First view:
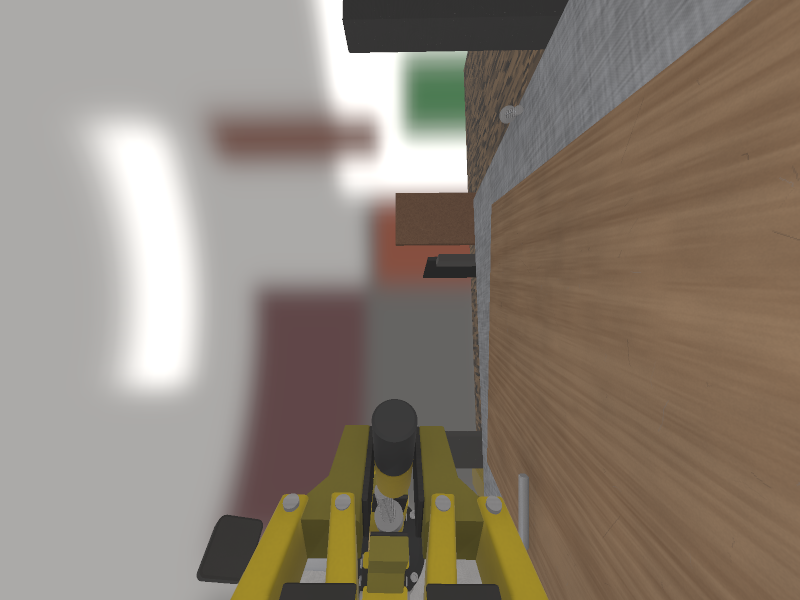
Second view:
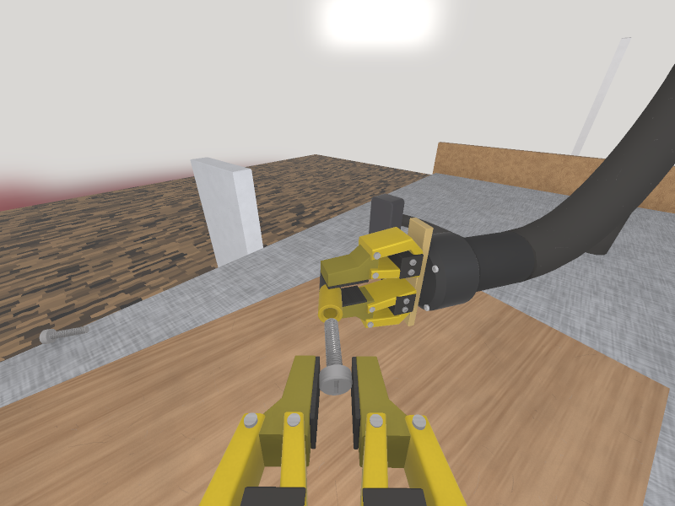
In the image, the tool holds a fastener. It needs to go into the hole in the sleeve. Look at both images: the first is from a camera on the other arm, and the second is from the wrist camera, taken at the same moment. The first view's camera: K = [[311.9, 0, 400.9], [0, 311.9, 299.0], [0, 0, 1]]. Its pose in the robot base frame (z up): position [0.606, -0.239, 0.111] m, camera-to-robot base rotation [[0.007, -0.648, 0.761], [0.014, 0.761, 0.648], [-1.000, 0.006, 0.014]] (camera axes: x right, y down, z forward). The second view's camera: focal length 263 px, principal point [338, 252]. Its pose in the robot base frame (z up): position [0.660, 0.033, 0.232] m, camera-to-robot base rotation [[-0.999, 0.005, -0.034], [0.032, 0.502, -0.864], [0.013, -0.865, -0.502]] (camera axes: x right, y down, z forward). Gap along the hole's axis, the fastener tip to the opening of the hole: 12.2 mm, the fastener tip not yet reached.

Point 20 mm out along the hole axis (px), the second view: [330, 339]
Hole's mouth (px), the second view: [330, 315]
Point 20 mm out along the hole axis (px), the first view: [393, 494]
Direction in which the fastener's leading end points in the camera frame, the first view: [-0.07, -0.79, -0.60]
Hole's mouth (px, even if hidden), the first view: [393, 478]
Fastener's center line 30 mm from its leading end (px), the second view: [334, 371]
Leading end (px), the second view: [331, 322]
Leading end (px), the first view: [382, 489]

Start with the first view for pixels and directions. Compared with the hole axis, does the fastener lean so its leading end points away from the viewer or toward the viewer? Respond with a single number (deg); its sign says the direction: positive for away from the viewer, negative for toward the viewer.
3

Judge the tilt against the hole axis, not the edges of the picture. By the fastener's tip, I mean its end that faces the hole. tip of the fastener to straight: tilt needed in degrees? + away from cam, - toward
-3°
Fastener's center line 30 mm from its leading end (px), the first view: [388, 513]

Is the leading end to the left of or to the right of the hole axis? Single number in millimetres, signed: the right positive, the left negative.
-5

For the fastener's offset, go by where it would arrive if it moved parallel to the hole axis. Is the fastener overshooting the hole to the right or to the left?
left

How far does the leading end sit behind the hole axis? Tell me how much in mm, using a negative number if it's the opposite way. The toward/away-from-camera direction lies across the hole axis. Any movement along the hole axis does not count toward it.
0
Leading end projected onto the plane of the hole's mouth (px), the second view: [330, 308]
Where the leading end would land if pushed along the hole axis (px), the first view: [381, 479]

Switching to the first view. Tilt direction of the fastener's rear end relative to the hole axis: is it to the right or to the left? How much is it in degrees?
Right, 5°

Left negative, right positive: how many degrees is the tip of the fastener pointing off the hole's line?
-5°

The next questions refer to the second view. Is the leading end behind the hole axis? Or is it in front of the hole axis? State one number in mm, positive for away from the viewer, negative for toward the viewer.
-5

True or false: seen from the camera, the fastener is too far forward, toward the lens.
True
